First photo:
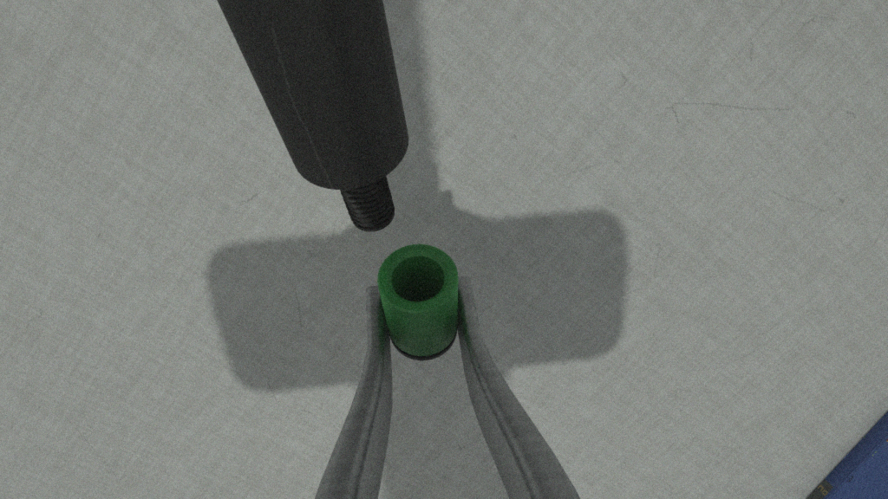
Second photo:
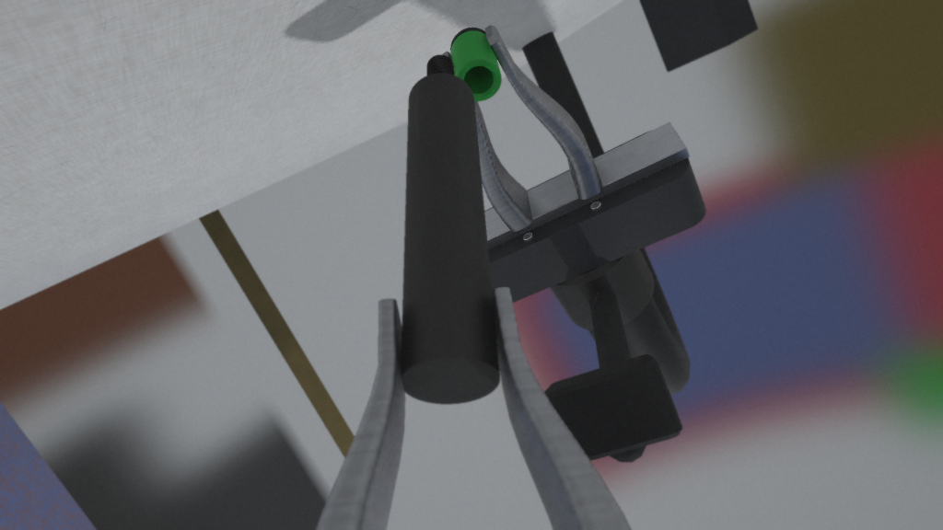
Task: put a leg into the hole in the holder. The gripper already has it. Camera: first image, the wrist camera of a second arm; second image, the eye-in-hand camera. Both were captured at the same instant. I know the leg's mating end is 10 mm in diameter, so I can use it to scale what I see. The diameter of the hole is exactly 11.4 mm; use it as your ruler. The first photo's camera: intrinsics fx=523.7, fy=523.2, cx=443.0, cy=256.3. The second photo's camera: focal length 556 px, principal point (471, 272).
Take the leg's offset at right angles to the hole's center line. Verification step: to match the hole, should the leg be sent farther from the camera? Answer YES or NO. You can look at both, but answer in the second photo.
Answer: YES
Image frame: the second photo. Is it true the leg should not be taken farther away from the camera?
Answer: No
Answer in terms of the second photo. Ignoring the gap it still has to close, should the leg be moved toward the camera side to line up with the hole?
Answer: No
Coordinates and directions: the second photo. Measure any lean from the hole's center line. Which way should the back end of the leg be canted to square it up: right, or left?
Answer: It should be canted right.
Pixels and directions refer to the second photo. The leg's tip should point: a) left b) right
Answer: a
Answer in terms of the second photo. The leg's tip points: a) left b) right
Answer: b
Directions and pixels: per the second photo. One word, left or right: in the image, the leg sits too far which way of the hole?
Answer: left
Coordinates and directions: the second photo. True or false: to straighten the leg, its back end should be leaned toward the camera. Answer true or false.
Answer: true
